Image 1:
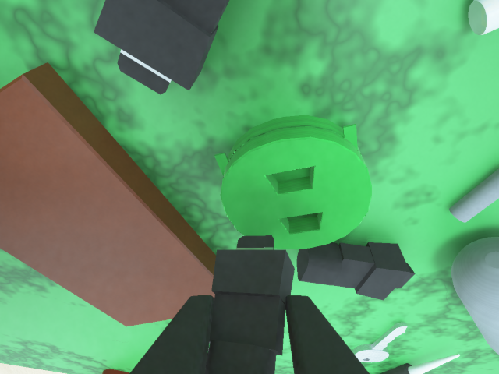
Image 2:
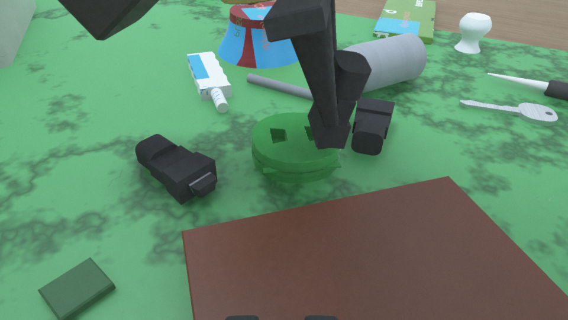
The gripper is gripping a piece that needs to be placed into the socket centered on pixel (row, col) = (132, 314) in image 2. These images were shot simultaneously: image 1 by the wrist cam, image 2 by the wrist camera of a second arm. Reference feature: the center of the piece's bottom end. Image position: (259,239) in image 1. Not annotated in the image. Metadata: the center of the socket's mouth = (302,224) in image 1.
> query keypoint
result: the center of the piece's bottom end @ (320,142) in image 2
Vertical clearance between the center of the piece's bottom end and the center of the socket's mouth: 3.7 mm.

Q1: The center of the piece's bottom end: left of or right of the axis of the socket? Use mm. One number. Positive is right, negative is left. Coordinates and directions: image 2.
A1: 3
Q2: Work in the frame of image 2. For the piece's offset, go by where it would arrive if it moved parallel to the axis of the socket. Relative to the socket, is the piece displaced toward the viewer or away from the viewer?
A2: Toward the viewer
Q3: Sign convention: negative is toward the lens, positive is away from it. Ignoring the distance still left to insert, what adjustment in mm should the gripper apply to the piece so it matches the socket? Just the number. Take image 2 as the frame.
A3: 13
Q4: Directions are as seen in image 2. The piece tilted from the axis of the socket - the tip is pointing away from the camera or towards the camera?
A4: Away
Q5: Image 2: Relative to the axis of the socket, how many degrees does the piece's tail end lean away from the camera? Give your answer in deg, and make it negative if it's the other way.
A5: -6
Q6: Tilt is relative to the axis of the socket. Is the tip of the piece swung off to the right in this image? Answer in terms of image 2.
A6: No.
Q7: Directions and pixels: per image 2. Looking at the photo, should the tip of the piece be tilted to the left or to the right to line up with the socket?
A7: To the right.
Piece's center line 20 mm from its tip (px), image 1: (248,310)
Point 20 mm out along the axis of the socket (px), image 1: (309,285)
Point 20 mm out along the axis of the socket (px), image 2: (317,94)
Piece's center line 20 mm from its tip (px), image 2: (335,106)
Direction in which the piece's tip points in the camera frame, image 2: [-0.21, 0.68, 0.70]
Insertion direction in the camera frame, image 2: [-0.02, 0.78, 0.62]
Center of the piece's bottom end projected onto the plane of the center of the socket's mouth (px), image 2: (320,149)
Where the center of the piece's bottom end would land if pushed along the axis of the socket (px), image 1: (259,230)
